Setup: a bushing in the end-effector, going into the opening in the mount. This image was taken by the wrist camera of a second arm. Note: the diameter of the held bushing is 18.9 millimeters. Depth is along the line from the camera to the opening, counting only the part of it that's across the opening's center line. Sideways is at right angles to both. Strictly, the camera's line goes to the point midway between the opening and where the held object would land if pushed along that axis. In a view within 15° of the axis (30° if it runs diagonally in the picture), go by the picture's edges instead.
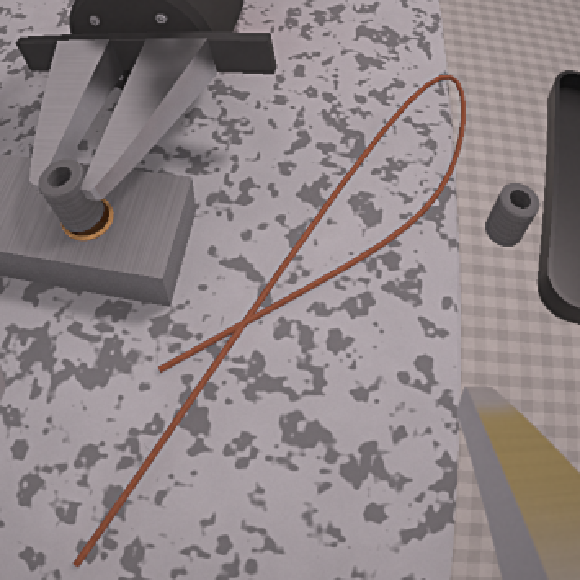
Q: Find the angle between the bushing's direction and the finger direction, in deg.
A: 90

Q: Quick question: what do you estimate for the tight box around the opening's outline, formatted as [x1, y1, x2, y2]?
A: [64, 197, 109, 236]

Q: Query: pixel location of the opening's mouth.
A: (86, 216)

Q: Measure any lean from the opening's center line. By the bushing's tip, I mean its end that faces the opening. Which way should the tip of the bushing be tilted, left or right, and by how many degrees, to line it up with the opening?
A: Left, 7 degrees

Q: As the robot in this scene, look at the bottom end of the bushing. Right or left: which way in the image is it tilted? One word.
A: right

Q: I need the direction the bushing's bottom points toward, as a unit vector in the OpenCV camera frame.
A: [0.19, 0.56, 0.81]

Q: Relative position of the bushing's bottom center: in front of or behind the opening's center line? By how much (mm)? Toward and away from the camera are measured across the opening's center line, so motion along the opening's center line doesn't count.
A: 1.1 mm behind

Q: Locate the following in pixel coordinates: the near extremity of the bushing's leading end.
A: (88, 229)

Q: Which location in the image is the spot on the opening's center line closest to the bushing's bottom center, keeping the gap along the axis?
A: (85, 214)

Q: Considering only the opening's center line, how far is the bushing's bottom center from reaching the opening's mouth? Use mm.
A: 1.6 mm

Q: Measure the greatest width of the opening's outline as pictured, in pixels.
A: 47

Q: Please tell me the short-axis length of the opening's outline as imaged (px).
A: 37

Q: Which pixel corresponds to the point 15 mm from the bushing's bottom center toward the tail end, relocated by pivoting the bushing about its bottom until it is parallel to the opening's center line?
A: (73, 191)

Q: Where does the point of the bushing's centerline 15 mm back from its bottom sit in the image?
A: (68, 191)

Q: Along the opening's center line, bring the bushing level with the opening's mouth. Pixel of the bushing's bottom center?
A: (83, 215)

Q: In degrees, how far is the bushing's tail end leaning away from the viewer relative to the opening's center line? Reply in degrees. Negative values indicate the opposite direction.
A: +6

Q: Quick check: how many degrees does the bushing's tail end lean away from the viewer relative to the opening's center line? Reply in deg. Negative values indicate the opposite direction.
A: +6
